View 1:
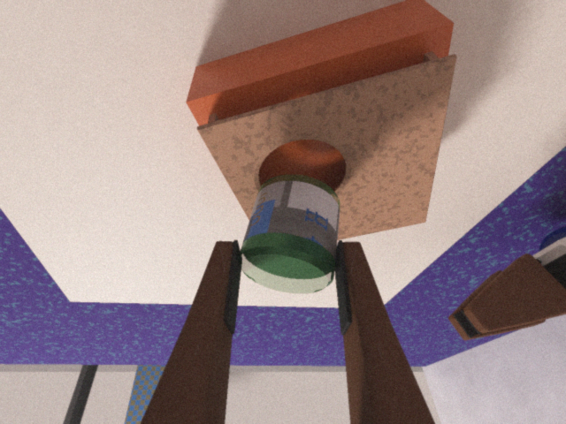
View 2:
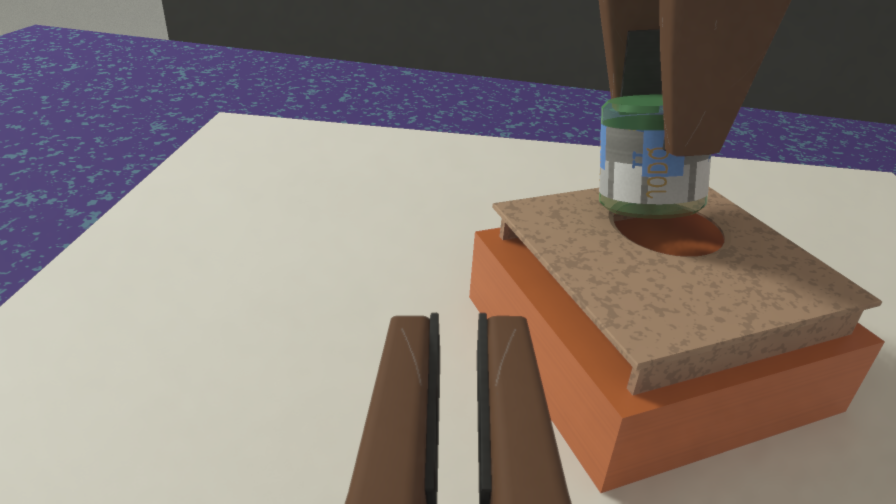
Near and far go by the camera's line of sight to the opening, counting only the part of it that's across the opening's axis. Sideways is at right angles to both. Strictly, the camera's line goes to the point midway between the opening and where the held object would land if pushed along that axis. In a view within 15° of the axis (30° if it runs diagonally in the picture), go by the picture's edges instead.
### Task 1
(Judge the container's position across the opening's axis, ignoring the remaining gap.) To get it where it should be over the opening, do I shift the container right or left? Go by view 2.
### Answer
right
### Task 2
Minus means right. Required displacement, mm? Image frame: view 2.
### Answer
-8 mm
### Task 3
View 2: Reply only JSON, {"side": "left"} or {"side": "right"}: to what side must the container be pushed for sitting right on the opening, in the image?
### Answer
{"side": "right"}
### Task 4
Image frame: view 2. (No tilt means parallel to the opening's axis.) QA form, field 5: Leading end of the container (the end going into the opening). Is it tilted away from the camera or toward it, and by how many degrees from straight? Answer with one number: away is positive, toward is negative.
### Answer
-11°
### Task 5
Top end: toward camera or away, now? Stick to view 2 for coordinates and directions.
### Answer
away
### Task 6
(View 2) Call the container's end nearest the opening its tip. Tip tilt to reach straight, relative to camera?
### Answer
11° away from the camera.
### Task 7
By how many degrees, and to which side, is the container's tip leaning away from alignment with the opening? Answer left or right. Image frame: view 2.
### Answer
11 degrees, right
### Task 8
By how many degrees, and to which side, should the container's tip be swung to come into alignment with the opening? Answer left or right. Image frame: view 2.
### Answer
11 degrees, left
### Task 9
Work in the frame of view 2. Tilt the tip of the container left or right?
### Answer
Left
